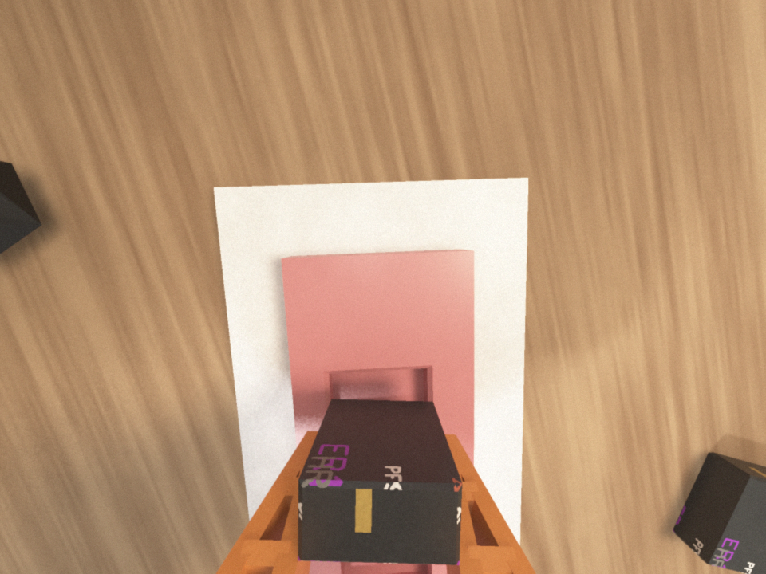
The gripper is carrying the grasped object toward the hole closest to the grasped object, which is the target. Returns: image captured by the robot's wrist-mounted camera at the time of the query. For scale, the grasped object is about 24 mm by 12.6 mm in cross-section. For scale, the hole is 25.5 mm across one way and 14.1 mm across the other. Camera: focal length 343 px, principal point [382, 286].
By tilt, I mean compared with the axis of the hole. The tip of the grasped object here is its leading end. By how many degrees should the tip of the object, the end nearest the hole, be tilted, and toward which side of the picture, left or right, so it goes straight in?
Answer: 3° to the left
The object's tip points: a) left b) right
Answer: b
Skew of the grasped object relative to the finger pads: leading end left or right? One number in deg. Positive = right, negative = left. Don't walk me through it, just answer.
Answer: 0
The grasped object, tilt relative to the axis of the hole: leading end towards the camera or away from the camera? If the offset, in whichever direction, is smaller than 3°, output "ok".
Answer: Away
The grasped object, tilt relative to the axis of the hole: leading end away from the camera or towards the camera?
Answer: Away
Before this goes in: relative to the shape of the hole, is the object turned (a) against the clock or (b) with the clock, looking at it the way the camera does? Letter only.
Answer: b
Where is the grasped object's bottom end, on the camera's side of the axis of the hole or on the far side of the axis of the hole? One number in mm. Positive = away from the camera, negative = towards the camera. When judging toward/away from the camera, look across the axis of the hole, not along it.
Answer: 3.0
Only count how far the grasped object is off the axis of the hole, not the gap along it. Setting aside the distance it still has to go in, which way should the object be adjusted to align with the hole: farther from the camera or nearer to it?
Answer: Nearer
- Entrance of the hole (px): [379, 398]
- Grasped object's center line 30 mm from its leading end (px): [379, 515]
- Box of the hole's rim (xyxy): [328, 369, 429, 427]
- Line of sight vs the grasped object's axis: 25°
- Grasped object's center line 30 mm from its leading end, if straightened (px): [391, 531]
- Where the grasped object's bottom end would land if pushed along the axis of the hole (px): [380, 409]
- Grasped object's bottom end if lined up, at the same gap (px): [380, 413]
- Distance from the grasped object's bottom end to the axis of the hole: 3.0 mm
